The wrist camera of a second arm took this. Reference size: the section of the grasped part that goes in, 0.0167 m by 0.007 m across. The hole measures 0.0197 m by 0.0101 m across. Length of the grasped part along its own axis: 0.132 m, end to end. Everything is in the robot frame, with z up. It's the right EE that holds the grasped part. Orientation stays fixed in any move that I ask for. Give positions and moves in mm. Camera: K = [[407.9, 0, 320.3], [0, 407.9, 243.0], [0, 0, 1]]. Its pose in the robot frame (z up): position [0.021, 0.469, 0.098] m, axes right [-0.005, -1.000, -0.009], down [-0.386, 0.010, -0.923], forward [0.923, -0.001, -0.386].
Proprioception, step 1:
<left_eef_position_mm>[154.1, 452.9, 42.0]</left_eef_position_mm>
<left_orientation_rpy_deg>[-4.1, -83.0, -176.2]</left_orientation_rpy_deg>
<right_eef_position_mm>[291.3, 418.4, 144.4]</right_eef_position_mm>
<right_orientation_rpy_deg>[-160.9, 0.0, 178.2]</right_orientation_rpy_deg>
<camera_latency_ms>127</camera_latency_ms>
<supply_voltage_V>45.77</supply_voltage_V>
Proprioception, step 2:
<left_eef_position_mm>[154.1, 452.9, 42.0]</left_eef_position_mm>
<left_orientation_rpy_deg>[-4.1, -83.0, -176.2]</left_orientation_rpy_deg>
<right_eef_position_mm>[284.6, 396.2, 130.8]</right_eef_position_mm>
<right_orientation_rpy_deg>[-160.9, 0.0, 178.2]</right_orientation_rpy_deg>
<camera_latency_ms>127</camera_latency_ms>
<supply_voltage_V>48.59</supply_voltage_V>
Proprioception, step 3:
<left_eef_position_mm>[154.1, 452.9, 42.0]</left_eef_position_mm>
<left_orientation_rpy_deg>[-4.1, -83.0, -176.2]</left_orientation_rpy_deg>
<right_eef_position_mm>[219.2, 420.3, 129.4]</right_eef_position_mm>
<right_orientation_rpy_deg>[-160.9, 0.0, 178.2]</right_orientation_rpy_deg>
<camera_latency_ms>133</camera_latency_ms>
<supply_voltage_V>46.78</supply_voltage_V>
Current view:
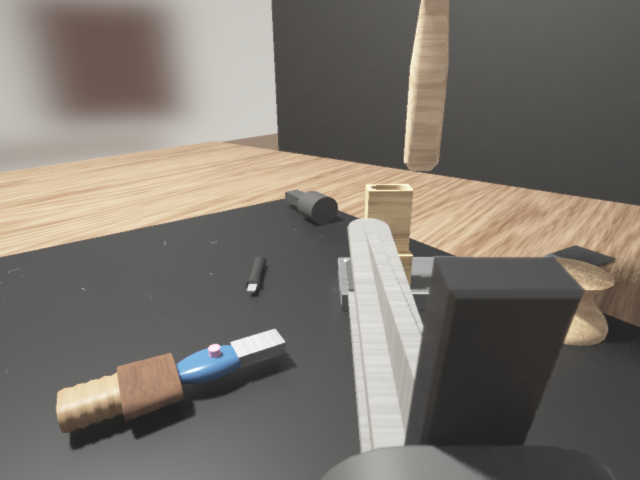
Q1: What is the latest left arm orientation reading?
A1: [-4.1, -83.0, -176.2]

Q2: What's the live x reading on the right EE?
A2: 219.2 mm

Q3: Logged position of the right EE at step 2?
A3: [284.6, 396.2, 130.8]
